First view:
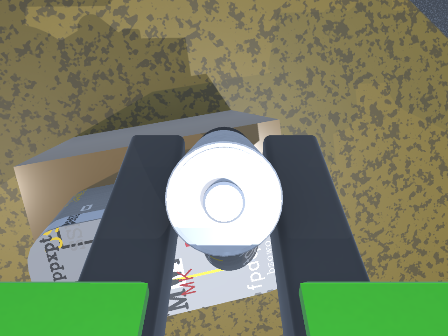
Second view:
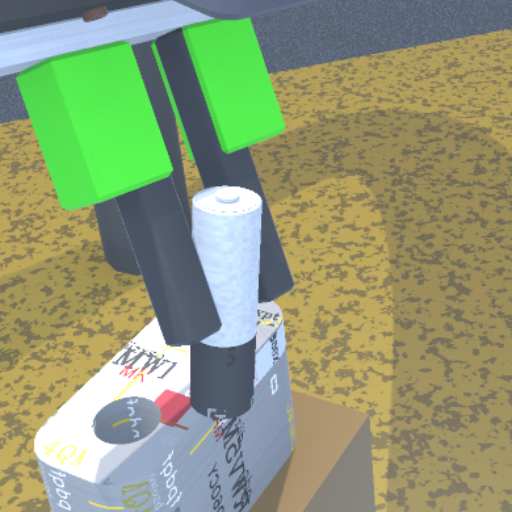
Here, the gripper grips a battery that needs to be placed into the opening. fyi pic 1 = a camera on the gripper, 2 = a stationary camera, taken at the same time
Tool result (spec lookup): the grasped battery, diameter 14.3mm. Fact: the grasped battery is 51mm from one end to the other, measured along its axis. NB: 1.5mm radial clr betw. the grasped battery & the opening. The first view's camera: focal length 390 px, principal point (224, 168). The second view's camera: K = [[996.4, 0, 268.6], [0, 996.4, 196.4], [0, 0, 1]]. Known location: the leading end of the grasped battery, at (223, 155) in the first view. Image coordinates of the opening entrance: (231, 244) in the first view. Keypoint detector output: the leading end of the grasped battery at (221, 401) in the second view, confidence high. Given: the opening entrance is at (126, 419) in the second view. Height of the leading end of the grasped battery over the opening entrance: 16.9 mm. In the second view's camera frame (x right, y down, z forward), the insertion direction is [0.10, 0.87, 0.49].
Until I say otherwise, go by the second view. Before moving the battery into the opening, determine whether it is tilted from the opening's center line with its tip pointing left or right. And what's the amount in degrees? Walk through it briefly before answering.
Tip at (221, 401)
50 mm back along its center line: (227, 198)
If it were straight, that would be at (191, 210)
The difference has a component of 38.5 px right
At about 4.93 px/mm, that's 38.5 / 4.93 = 7.8 mm
Its back end leans asin(7.8 / 50) = 9° that way, so its tip points left
Final answer: left, 9°
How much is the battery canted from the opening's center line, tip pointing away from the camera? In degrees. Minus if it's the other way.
-4
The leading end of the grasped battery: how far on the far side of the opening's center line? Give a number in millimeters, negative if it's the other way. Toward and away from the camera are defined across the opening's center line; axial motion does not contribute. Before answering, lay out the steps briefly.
The second view: tip at (221, 401), opening at (126, 419)
The first view: tip at (223, 155), opening at (231, 244)
Let g be the gap along the axis, d the offset away from the second view's camera, and s the offset to the right in the second view
s ≈ 22.6 mm
In the second view it looks -1.2 mm out along the axis: 0.76 g + 0.65 d - 0.04 s = -1.2
In the first view it looks 8.1 mm across the axis (right is positive): -0.89 d - 0.45 s = 8.1
Solving: g = 17.2 mm, d = -20.5 mm
Final answer: -20.5
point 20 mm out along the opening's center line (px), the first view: (245, 273)
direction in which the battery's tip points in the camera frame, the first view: [0.00, -0.14, 0.99]
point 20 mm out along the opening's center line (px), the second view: (112, 356)
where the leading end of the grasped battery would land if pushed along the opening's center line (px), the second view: (230, 456)
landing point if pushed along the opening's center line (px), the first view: (214, 147)
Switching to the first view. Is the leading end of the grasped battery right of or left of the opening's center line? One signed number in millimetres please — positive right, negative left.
-5.1
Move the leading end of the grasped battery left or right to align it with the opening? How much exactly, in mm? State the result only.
right, 5.1 mm
